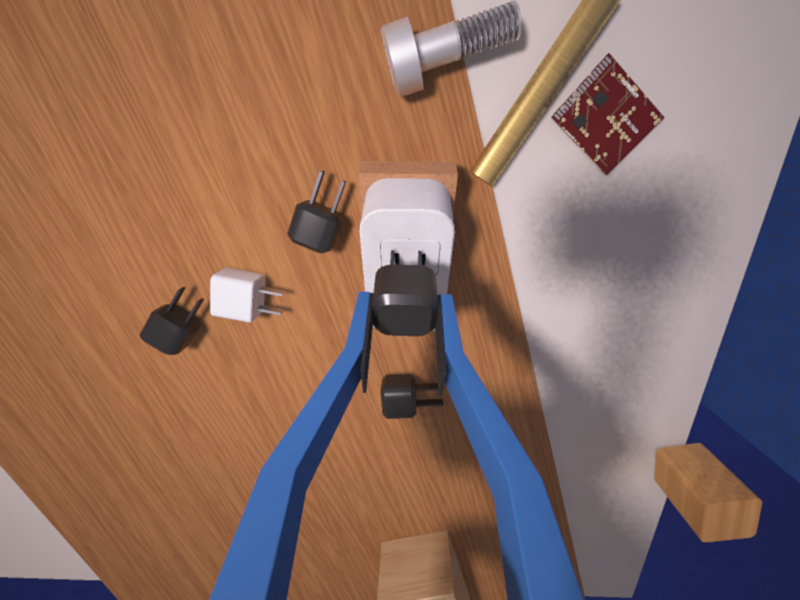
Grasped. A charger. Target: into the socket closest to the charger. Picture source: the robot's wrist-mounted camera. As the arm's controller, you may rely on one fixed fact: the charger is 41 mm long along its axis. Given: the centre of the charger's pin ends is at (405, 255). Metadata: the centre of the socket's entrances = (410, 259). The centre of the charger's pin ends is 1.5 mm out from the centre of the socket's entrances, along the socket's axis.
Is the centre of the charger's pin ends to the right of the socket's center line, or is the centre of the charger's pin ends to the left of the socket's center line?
Left
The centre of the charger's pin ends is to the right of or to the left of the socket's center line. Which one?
Left
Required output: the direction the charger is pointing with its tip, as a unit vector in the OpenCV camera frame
[0.02, -0.71, 0.70]
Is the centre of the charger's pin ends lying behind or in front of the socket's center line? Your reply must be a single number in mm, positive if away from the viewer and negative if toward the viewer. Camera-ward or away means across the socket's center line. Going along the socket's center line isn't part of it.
-3.7
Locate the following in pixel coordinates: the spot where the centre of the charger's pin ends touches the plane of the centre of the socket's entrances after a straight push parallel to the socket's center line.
(405, 253)
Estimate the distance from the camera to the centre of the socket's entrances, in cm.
17.7 cm
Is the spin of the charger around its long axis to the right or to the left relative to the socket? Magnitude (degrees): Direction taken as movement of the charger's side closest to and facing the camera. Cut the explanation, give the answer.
1.4° right
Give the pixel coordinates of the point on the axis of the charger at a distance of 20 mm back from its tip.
(405, 284)
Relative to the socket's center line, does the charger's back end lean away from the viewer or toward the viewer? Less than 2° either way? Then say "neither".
neither
